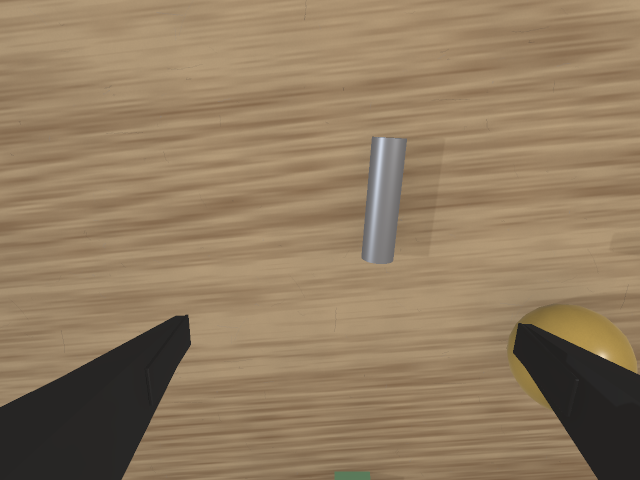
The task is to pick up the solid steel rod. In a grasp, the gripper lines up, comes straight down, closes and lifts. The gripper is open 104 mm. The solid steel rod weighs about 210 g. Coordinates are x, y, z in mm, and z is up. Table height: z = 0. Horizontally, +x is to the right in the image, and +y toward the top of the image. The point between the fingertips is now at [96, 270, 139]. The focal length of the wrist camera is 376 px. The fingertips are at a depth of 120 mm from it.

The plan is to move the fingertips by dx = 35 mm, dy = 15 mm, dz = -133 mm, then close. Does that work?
Yes
